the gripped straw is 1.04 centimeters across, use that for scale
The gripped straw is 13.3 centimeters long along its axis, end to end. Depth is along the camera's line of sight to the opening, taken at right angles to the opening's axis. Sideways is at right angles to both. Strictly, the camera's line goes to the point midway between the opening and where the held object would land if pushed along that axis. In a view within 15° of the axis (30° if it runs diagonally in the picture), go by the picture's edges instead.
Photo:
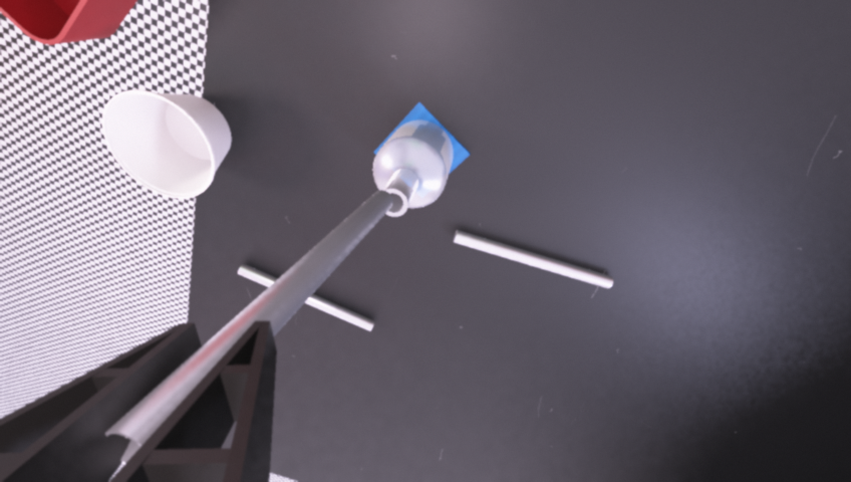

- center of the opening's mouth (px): (393, 202)
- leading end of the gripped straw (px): (382, 200)
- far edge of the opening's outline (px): (388, 211)
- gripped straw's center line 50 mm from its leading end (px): (337, 245)
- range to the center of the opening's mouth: 19.9 cm
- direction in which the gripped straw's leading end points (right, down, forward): [0.24, -0.43, 0.87]
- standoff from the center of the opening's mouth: 14.0 mm
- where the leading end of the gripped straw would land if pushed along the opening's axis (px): (389, 189)

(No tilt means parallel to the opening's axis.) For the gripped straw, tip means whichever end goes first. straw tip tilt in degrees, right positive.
6

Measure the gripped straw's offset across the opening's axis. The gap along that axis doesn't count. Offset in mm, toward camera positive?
5.9 mm

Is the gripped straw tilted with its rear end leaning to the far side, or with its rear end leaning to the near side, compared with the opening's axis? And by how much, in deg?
near side, 1 deg

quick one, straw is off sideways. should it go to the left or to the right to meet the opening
to the right

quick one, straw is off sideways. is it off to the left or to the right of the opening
to the left
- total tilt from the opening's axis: 6 deg
